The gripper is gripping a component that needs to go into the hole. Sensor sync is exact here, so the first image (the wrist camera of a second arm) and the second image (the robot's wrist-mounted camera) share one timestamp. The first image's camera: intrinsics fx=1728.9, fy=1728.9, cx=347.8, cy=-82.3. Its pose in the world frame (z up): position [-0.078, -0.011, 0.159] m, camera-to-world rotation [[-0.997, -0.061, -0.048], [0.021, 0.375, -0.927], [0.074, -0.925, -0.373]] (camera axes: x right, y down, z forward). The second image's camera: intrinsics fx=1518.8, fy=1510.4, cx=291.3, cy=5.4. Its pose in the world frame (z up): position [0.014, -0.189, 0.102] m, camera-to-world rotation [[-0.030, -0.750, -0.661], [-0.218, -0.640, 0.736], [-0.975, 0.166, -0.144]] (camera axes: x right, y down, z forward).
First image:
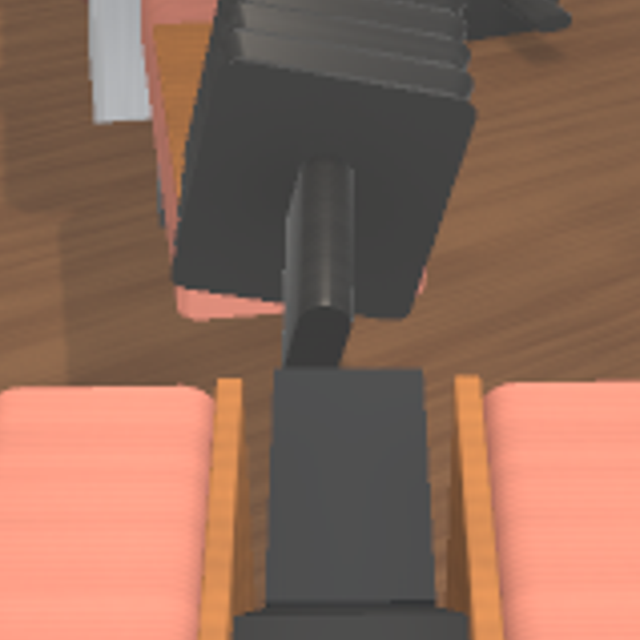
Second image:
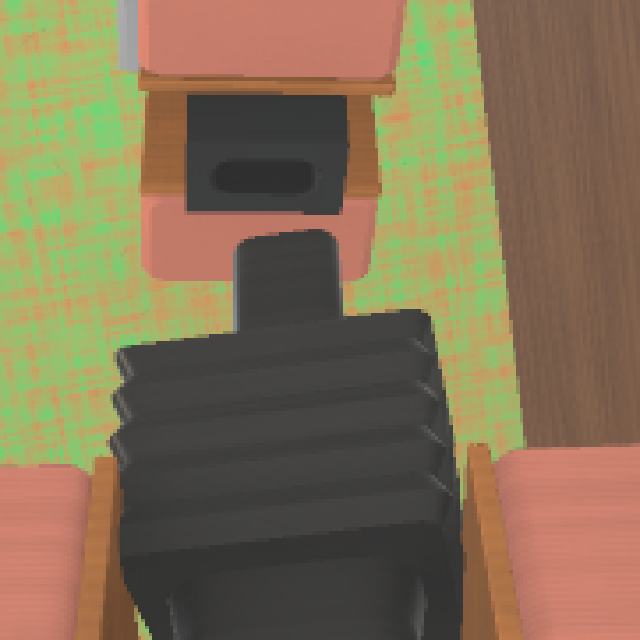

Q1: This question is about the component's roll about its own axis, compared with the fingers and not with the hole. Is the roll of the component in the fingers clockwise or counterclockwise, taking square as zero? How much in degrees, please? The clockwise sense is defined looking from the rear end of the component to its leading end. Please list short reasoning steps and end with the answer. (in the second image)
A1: Across its leading end, its midline runs from [236, 253] to [335, 240]
Square in the fingers, that would run from [235, 248] to [336, 245]
So it's rolled about 9° counterclockwise
So: 9 degrees counterclockwise
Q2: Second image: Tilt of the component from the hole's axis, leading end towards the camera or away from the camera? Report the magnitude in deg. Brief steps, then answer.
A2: If it were straight, the component would be seen about 50° from end-on
It's seen about 50° from end-on
Its rear end leans 50 - 50 = 0°
So: 0 degrees
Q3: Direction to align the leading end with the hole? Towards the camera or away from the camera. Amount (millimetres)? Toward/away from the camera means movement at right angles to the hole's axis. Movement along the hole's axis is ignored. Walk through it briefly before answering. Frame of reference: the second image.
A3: The second image: leading end at [286, 246], hole at [265, 179]
The first image: leading end at [317, 349], hole at [349, 445]
Let g be the gap along the axis, d the offset away from the second image's camera, and s the offset to the right in the second image
s ≈ 1.6 mm
In the second image it looks 5.6 mm out along the axis: 0.74 g + 0.67 d - 0.01 s = 5.6
In the first image it looks -2.1 mm across the axis (right is positive): 1.0 d - 0.06 s = -2.1
Solving: g = 9.4 mm, d = -2.0 mm
So: 2.0 mm away
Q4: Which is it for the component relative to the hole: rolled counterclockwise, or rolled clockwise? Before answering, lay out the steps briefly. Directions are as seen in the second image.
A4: Across its leading end, its midline runs from [236, 253] to [335, 240]
Matched to the hole, that would run from [235, 246] to [336, 247]
So it's rolled about 13° counterclockwise
So: counterclockwise
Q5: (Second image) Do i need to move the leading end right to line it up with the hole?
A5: no
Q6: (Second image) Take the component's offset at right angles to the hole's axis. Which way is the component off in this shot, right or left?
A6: It's off to the right.
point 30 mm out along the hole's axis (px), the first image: [346, 136]
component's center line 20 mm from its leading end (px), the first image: [319, 155]
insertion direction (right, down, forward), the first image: [0.01, 0.54, -0.84]
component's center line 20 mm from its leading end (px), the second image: [293, 460]
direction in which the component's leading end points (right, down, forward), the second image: [-0.03, -0.66, 0.75]
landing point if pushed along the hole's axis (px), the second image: [283, 163]
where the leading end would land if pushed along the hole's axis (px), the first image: [315, 461]
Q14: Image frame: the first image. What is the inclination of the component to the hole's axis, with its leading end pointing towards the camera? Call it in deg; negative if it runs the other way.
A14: 0
